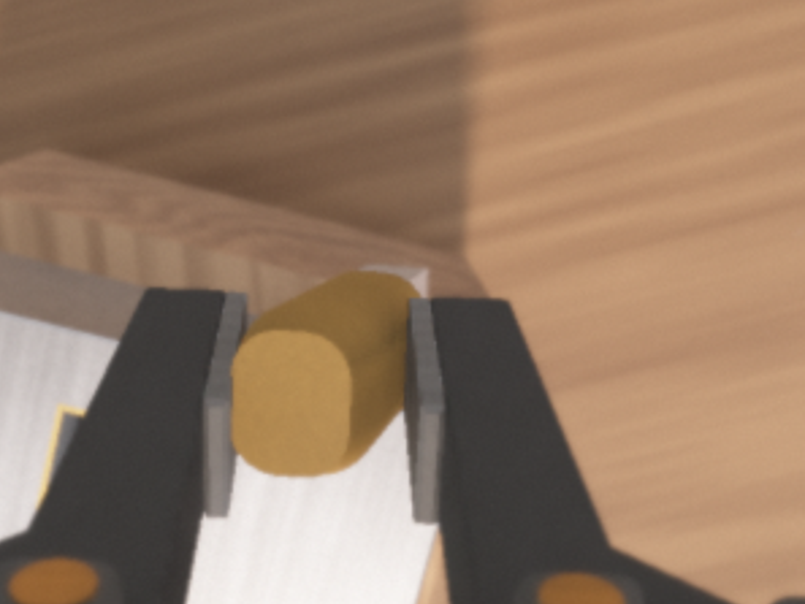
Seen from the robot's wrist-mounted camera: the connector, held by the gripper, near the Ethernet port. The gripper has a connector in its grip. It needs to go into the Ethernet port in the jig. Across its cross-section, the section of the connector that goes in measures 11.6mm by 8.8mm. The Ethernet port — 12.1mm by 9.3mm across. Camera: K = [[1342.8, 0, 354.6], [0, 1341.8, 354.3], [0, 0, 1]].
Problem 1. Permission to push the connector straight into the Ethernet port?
No. Swing the connector's back end 12 deg right and 3 deg down in the image, pivoting on its tip. Roll it 13 deg clockwise, as seen from its back end. Shift the connector 37.0 mm left and 19.4 mm down in the image. Then push it straight in.
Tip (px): (395, 318)
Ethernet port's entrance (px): (81, 464)
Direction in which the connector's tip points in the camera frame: [0.20, -0.16, 0.97]
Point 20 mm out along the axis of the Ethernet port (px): (46, 522)
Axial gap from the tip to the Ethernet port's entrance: 8.6 mm
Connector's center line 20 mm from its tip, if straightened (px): (405, 360)
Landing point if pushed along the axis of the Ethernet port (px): (392, 304)
